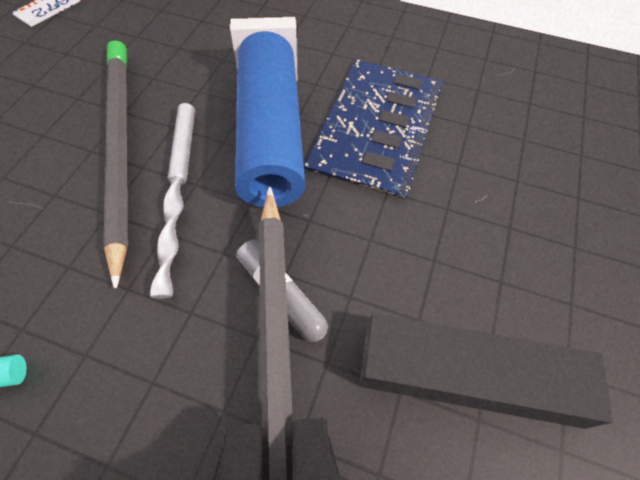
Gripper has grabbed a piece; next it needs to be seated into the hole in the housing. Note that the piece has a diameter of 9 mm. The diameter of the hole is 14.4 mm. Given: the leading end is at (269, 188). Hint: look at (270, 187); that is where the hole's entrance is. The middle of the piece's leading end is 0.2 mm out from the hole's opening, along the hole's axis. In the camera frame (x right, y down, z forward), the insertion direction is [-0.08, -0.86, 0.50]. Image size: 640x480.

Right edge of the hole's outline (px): (288, 187)
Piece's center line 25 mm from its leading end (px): (271, 243)
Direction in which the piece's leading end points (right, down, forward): [-0.08, -0.86, 0.50]
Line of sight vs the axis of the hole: 53 deg
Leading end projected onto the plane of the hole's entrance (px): (269, 187)
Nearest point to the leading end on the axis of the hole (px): (270, 187)
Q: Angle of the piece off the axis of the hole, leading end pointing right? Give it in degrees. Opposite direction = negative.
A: 0
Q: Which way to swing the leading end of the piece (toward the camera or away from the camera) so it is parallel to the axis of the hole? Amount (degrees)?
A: 0 deg
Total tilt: 0 deg
